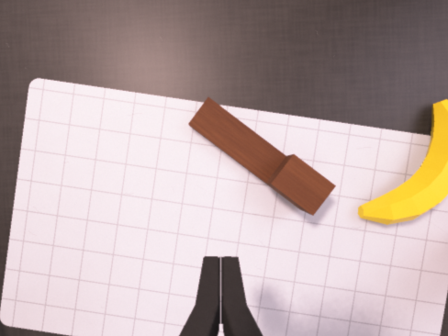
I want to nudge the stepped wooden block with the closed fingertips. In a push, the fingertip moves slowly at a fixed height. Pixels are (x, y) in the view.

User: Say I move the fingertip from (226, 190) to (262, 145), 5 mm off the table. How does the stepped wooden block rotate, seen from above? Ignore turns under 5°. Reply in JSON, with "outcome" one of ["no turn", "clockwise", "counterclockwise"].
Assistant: {"outcome": "clockwise"}
